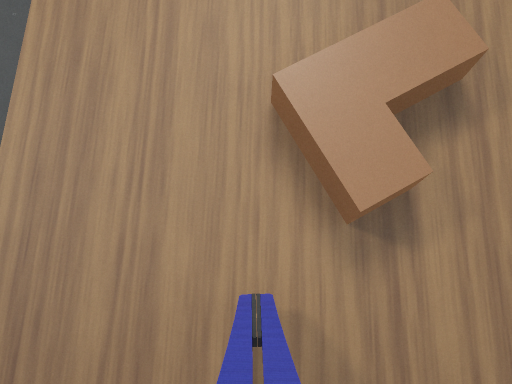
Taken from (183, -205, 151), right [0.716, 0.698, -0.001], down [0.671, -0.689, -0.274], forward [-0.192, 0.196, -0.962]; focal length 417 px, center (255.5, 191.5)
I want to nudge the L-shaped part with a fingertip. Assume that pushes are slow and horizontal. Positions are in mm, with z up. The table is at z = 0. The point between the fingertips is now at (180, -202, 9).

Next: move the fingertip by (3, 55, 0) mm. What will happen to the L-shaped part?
It slides, and turns counterclockwise by about 15° (seen from above).

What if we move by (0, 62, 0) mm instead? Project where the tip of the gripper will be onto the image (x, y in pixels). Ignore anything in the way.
(376, 170)

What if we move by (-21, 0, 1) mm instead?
(212, 254)

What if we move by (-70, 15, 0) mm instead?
(149, 131)
